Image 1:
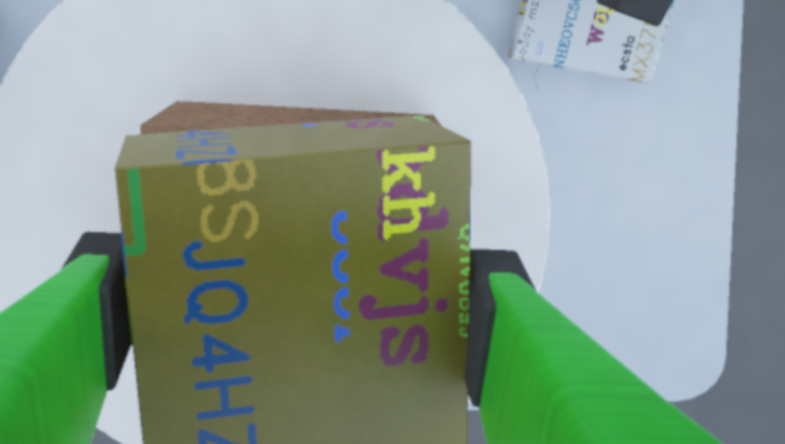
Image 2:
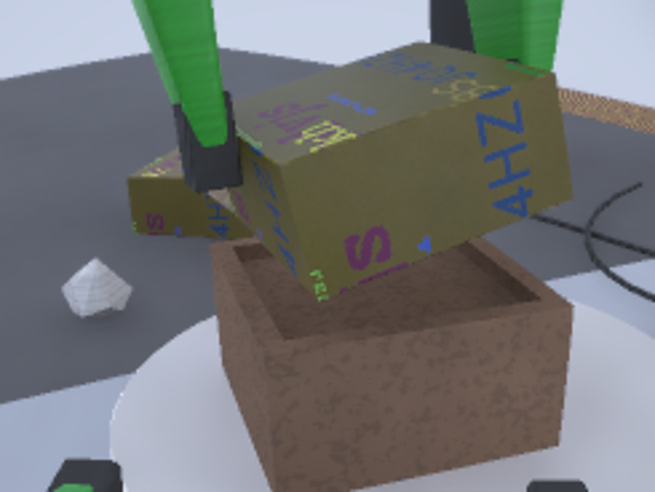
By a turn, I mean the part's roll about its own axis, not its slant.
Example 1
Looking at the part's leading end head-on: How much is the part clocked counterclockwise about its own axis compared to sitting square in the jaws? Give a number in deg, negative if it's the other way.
-5
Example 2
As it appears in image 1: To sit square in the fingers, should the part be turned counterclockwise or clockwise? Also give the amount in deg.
Clockwise, 5°
